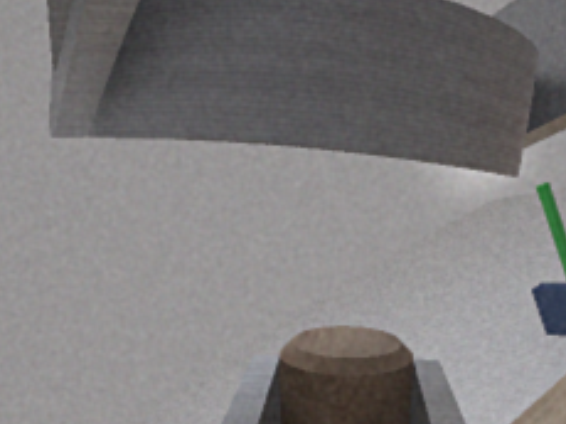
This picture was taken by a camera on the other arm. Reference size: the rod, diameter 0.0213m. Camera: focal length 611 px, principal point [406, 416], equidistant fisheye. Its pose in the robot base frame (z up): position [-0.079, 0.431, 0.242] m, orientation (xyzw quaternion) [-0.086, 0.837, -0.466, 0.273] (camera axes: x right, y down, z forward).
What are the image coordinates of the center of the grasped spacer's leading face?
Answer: [303, 147]
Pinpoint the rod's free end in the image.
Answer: [346, 340]
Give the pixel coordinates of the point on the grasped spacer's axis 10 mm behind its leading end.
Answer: [312, 76]
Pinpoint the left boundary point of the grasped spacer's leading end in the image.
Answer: [100, 138]
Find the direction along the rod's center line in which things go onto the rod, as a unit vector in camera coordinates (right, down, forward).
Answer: [-0.06, 0.91, 0.40]
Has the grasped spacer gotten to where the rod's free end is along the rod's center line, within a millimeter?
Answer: no
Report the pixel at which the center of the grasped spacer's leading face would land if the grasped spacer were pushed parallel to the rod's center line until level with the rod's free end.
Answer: [299, 352]
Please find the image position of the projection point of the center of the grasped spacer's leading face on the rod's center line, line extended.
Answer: [354, 150]
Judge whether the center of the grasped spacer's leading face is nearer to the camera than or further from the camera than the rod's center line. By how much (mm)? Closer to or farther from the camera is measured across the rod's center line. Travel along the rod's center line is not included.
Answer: 6.5 mm nearer
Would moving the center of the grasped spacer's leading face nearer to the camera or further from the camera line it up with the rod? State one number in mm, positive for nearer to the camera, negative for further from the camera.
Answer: -6.5
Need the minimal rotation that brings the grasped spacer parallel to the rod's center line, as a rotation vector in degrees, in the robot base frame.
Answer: [-2, 4, 0]
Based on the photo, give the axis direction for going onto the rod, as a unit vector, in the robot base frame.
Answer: [0.37, 0.23, -0.90]
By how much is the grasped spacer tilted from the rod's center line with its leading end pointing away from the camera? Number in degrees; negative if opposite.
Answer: 1.0
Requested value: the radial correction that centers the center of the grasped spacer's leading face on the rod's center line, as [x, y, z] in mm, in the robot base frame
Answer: [-1.9, -9.0, -3.1]
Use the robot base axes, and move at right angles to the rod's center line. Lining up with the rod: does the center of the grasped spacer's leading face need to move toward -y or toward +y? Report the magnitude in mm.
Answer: 9.0 mm -y
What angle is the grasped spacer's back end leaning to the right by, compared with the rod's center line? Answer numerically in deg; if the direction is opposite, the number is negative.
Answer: 4.6
